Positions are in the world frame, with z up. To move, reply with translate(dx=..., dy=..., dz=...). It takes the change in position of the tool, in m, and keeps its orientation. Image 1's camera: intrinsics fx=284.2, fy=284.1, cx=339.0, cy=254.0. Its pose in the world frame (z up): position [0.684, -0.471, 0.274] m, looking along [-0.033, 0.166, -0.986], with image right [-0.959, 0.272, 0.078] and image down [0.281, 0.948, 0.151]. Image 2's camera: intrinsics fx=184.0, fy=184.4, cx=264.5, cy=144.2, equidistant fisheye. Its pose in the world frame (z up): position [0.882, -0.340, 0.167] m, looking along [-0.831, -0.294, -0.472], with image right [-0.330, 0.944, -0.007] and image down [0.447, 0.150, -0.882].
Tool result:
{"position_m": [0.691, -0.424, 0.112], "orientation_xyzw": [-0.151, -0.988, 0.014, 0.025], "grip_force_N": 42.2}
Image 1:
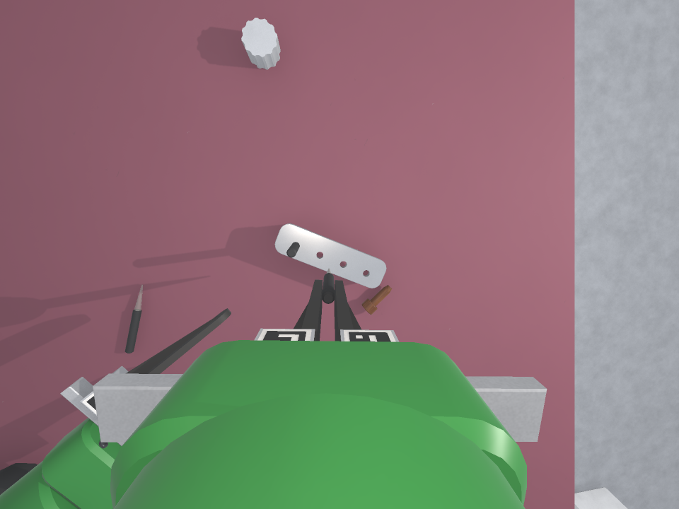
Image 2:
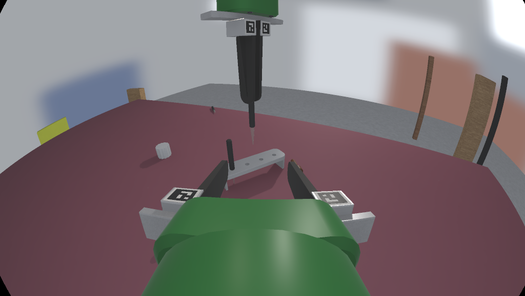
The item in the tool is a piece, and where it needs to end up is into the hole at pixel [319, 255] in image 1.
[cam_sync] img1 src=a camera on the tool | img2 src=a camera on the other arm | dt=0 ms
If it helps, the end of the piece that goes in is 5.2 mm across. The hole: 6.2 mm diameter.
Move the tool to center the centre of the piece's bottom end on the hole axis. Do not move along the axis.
translate(dx=0.005, dy=-0.008, dz=0.000)
